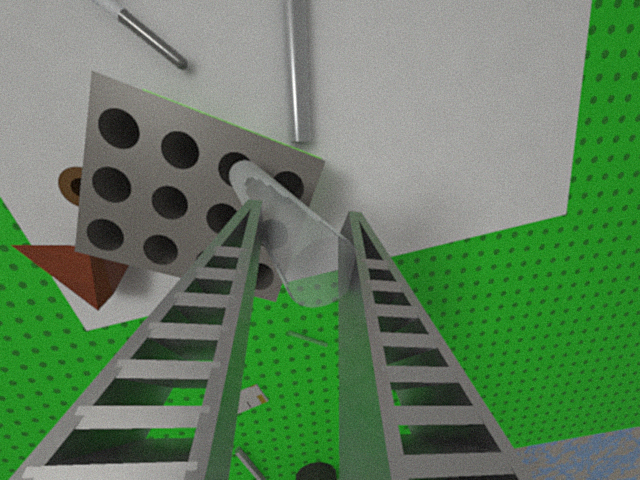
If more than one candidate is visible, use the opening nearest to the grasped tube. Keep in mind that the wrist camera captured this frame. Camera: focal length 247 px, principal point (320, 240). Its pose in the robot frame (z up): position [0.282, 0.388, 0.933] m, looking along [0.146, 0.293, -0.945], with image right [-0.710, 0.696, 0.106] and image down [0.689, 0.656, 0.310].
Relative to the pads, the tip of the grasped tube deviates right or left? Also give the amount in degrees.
left, 19°
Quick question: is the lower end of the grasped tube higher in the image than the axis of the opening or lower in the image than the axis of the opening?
lower
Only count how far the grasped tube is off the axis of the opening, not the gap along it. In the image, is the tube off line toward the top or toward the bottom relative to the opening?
Toward the bottom
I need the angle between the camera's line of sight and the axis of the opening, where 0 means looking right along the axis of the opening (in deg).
12°
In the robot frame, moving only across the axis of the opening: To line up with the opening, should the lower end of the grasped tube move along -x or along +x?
+x
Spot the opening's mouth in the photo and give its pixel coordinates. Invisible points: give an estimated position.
(236, 170)
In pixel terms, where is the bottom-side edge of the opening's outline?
(237, 187)
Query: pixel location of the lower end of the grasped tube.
(245, 176)
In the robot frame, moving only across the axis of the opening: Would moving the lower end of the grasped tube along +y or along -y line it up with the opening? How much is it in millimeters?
-y, 7.7 mm
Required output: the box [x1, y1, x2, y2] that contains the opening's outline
[218, 151, 253, 187]
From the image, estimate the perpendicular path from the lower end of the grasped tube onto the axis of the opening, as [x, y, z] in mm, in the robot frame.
[2.9, -7.7, 0.0]
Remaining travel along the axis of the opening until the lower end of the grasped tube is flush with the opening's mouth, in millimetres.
Can't tell exactly from nearly end-on: probably 2 to 21 mm. A look from the side would settle it.
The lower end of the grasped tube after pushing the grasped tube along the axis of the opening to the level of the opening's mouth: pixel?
(248, 175)
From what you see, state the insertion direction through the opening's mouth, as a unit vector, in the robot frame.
[0.00, 0.00, -1.00]
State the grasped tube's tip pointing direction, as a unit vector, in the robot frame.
[0.13, -0.32, -0.94]
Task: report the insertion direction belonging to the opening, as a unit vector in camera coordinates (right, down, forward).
[-0.11, -0.31, 0.94]
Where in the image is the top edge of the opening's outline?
(234, 151)
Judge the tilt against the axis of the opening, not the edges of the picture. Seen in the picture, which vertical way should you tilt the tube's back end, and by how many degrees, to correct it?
Up, 8°
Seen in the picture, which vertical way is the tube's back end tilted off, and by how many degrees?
Down, 8°
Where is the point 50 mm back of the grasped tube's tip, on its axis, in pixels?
(263, 198)
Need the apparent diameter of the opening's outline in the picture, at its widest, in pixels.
38 px
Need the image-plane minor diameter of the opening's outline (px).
34 px
